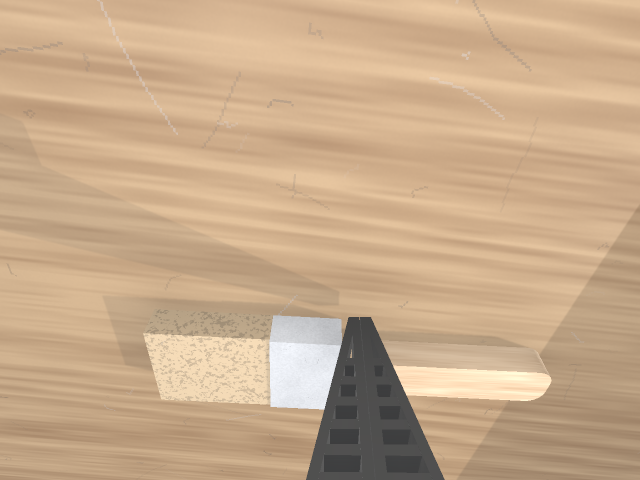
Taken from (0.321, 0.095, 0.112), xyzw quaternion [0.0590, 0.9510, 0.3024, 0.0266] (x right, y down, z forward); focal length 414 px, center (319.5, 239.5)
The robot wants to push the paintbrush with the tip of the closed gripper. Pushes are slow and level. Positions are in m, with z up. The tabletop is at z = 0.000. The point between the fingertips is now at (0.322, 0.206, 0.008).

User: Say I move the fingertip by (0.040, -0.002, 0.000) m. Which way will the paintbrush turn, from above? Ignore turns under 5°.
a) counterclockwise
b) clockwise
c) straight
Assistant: c
